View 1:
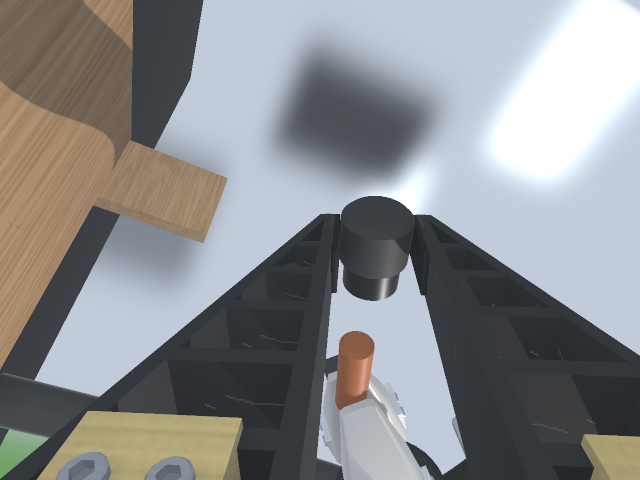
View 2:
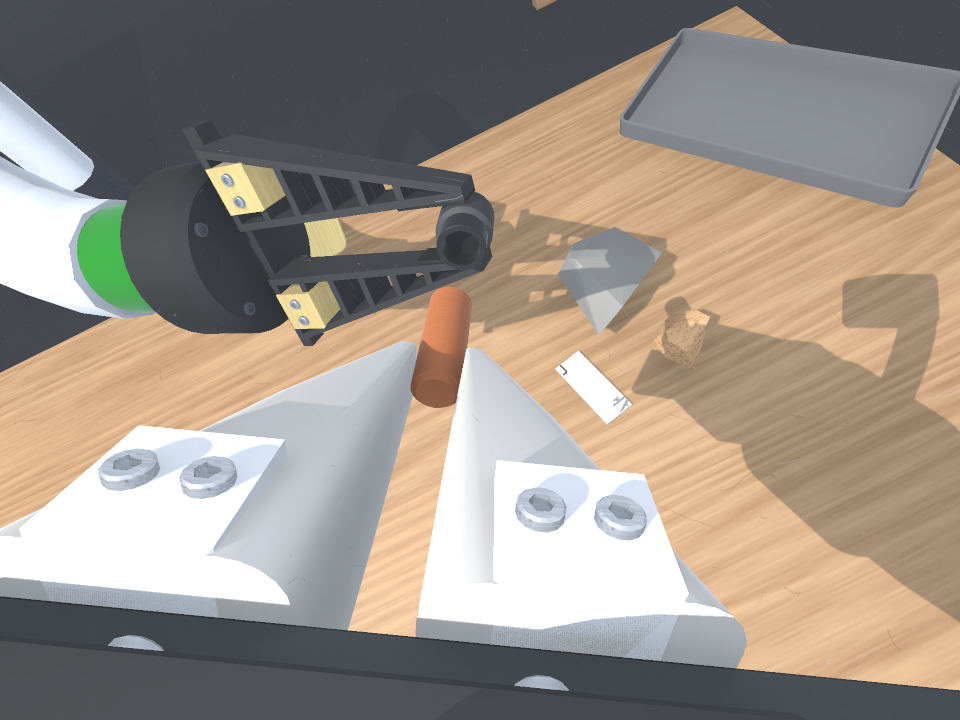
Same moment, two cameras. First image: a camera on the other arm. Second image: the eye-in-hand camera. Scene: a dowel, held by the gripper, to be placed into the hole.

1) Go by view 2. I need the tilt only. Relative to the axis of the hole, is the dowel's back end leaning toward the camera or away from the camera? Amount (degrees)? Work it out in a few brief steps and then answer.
Leading end at (451, 301)
30 mm back along its center line: (438, 376)
If it were straight, that would be at (437, 376)
The difference has a component of 0.2 px toward the camera
At about 3.17 px/mm, that's 0.2 / 3.17 = 0.1 mm
Its back end leans asin(0.1 / 30) = 0° that way
=> 0°
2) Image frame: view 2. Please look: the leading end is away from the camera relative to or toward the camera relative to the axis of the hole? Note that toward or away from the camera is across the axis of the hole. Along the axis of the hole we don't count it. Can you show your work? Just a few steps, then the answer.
View 2: leading end at (451, 301), hole at (461, 248)
View 1: leading end at (357, 342), hole at (369, 281)
Let g be the gap along the axis, d the offset away from view 2's camera, and s the offset to the right in view 2
s ≈ 0.1 mm
In view 2 it looks 14.5 mm out along the axis: 0.49 g + 0.87 d = 14.5
In view 1 it looks 19.8 mm out along the axis: 0.73 g + 0.36 d - 0.58 s = 19.8
Solving: g = 26.3 mm, d = 1.9 mm
=> away
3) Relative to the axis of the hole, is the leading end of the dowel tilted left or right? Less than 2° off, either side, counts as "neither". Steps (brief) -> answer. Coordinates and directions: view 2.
Leading end at (451, 301)
30 mm back along its center line: (438, 376)
If it were straight, that would be at (437, 376)
The difference has a component of 1.2 px right
At about 4.38 px/mm, that's 1.2 / 4.38 = 0.3 mm
Its back end leans asin(0.3 / 30) = 1° that way, so its leading end points left
=> neither
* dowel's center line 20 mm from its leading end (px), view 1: (353, 378)
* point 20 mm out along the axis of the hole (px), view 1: (364, 327)
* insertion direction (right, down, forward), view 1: [0.02, -0.79, -0.62]
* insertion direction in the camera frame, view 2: [0.07, -0.65, 0.75]
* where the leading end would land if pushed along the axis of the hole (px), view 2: (460, 254)
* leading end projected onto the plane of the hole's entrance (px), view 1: (363, 283)
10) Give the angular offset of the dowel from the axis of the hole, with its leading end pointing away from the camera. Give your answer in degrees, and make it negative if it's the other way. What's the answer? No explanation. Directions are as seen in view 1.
-1
